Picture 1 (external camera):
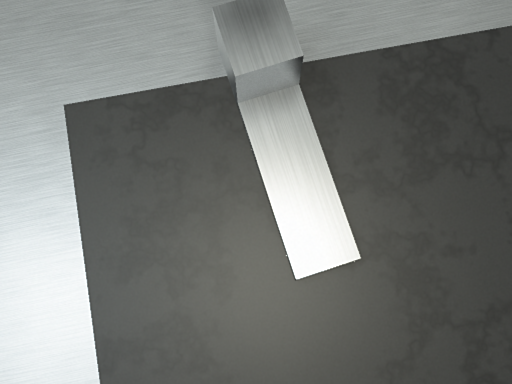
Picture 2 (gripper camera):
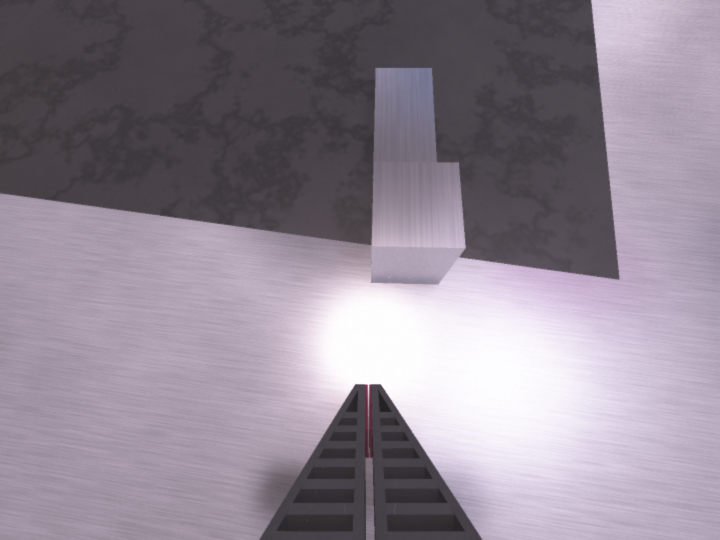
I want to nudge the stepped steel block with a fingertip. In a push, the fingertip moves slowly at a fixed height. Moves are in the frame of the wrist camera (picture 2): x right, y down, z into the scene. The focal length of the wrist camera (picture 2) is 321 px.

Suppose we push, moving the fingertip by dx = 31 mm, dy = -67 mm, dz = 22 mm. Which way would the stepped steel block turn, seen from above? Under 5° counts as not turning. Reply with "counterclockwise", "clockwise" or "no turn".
counterclockwise

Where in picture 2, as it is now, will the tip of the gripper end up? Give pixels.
(433, 233)

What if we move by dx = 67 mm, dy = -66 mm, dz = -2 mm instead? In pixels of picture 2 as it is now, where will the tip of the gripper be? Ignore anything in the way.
(540, 230)

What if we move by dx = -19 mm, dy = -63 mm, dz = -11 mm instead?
(315, 235)

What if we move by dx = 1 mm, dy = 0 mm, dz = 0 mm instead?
(370, 396)
